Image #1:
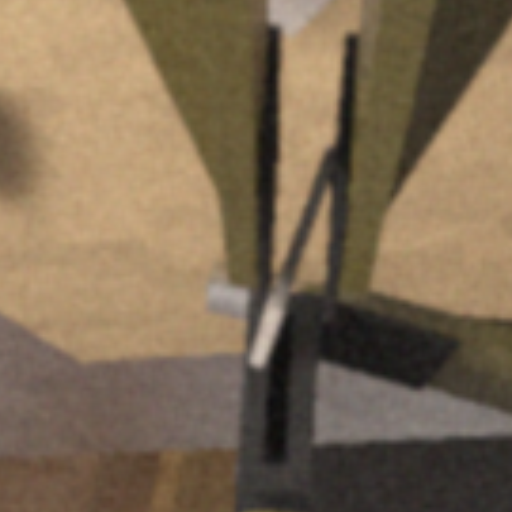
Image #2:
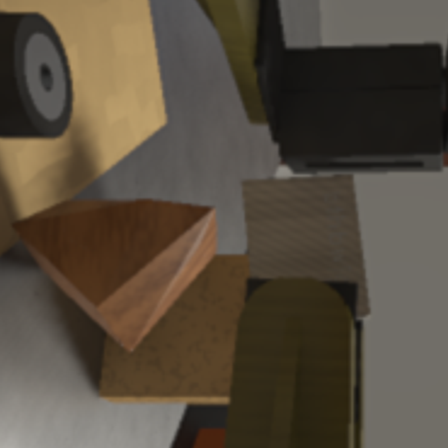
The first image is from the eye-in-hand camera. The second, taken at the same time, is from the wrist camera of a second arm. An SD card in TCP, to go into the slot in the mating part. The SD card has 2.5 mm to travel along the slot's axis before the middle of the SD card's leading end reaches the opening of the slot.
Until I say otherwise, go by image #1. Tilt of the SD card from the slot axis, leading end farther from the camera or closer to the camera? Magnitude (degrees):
Farther, 8°

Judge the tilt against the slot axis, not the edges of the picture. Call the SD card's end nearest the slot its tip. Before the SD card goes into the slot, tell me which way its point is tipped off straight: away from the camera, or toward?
Away

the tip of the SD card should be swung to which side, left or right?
right

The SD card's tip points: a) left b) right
a

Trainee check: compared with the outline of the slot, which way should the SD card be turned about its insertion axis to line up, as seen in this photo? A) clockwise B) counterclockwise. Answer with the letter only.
B

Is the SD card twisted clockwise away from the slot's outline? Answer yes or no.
Yes

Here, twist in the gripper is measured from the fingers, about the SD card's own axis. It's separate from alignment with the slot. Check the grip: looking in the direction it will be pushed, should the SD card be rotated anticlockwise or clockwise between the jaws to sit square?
It should be rotated anticlockwise between the jaws.

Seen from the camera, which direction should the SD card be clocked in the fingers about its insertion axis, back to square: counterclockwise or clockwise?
counterclockwise

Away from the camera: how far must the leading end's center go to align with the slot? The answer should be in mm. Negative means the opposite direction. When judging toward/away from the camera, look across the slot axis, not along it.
-14.4

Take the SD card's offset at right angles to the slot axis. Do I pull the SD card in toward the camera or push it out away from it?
Pull it in toward the camera, 14.4 mm.
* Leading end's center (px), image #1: (280, 296)
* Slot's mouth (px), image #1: (279, 387)
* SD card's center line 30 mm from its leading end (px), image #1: (303, 232)
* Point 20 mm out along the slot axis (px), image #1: (283, 337)
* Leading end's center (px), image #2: (297, 178)
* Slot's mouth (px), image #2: (363, 165)
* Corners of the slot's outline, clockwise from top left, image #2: (302, 163), (422, 161), (423, 166), (306, 168)
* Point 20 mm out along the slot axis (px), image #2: (362, 257)
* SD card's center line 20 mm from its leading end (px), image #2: (307, 267)
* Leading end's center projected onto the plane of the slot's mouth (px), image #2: (297, 167)
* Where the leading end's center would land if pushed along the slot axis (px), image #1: (279, 303)

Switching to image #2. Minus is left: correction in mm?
14.0 mm

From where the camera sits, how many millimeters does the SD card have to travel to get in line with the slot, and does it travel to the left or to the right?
14.0 mm, to the right
